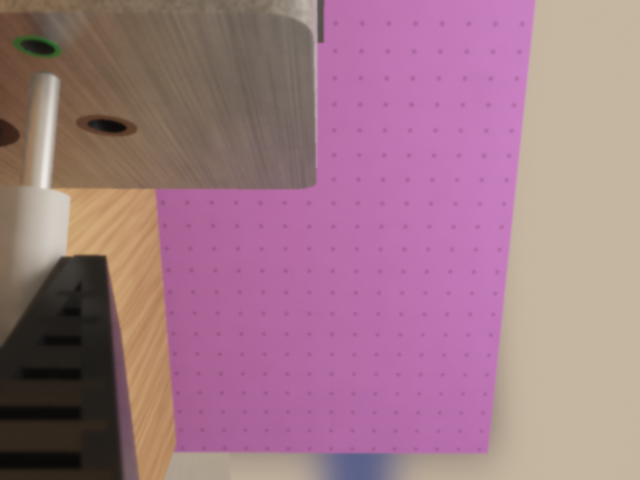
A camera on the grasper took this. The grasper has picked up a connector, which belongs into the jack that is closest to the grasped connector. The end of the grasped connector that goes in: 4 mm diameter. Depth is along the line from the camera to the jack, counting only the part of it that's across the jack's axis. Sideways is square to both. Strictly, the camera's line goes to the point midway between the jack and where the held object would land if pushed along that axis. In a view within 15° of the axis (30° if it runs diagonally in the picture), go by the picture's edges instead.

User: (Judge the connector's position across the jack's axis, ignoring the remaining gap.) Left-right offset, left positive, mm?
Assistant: -1.4 mm
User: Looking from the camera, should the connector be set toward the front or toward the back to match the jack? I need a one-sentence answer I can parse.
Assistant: It should be set toward the front.
